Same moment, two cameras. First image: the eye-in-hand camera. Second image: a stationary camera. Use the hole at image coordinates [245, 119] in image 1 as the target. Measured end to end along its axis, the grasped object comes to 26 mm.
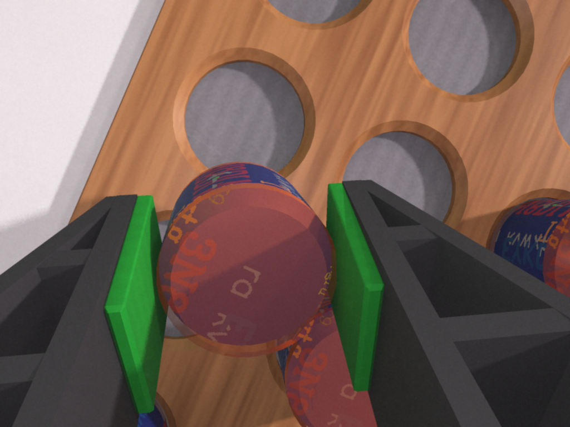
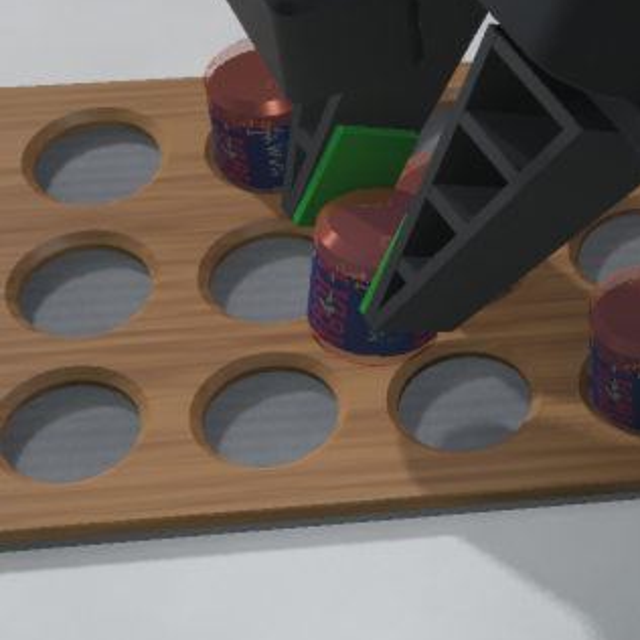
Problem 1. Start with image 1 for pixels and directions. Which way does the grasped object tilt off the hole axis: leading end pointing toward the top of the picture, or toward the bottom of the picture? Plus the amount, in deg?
13 deg up
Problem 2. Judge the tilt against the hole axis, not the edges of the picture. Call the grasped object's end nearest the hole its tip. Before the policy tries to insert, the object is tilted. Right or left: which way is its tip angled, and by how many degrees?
Left, 4 degrees
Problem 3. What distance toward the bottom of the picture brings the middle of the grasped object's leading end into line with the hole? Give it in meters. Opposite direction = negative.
-0.0215
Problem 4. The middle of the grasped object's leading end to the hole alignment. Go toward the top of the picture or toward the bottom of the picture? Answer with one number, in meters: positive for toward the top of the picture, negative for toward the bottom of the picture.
0.0215
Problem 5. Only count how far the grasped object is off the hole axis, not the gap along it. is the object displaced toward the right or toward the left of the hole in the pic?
toward the left
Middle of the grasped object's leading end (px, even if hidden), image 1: [239, 225]
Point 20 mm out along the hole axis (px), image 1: [245, 99]
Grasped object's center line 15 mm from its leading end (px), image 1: [244, 253]
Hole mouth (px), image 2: [269, 409]
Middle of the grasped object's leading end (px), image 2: [371, 331]
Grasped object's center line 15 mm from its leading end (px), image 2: [379, 269]
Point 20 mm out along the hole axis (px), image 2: [256, 338]
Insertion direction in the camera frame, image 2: [-0.07, 0.70, 0.71]
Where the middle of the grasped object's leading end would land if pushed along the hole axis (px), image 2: [377, 371]
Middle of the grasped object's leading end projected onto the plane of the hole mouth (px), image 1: [239, 222]
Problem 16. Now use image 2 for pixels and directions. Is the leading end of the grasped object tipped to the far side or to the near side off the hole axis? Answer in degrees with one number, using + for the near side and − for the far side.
7
